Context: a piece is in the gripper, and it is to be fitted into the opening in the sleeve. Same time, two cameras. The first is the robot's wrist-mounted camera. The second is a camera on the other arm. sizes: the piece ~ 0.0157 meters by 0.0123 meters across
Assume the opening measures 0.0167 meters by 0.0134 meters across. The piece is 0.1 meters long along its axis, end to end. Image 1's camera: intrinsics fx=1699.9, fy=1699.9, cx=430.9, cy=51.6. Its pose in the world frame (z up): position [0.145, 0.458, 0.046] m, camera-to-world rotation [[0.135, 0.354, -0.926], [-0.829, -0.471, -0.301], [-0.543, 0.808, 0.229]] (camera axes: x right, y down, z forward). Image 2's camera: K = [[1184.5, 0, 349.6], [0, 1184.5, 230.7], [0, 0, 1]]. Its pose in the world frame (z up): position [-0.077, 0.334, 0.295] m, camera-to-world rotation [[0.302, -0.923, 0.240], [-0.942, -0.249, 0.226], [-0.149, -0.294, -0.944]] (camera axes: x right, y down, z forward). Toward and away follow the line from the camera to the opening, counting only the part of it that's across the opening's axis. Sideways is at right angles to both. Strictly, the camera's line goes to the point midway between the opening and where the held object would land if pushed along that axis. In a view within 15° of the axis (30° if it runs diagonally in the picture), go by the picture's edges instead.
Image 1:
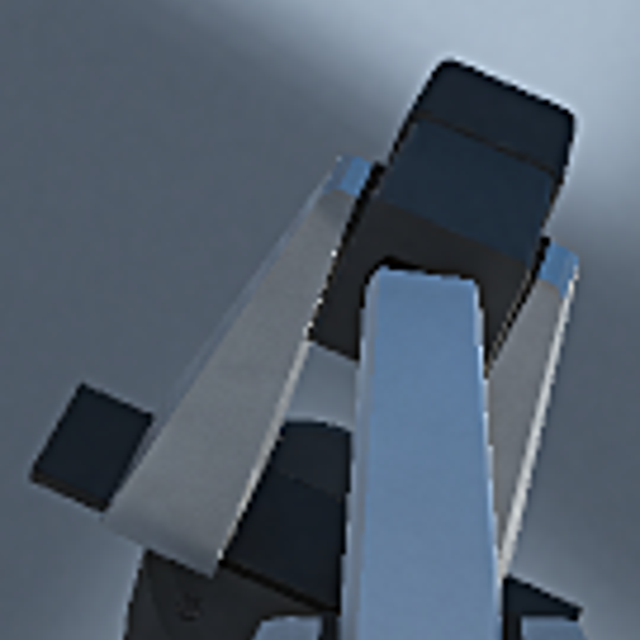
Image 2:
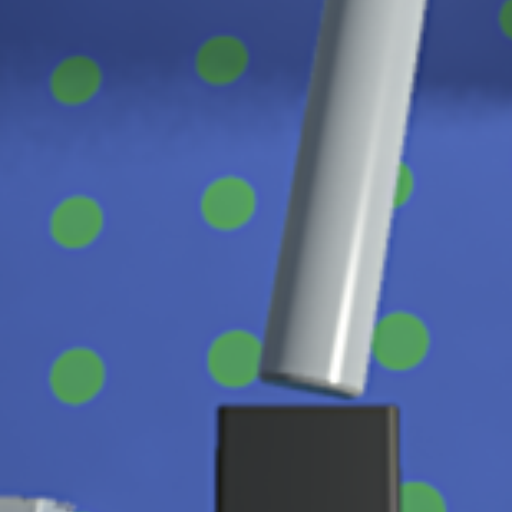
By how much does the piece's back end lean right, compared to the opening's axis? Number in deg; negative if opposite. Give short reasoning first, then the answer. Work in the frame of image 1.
Tip at (421, 301)
50 mm back along its center line: (421, 502)
If it were straight, that would be at (351, 475)
The difference has a component of 75.1 px right
At about 9.22 px/mm, that's 75.1 / 9.22 = 8.1 mm
Its back end leans asin(8.1 / 50) = 9° that way, so its tip points left
Answer: 9
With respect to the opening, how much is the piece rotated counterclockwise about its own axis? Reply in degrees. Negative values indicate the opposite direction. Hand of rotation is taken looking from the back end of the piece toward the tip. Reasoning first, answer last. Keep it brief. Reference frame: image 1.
Across its tip, its midline runs from (371, 294) to (472, 307)
Matched to the opening, that would run from (374, 283) to (468, 318)
So it's rolled about 14° counterclockwise
Answer: 14
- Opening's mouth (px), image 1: (419, 304)
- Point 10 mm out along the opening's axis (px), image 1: (408, 332)
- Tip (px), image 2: (308, 389)
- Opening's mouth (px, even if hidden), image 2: (308, 412)
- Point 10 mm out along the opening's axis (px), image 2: (308, 343)
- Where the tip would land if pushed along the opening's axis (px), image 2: (308, 414)
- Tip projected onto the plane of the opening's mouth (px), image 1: (425, 291)
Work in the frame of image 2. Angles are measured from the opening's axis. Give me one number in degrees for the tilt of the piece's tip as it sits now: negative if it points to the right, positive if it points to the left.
+9°
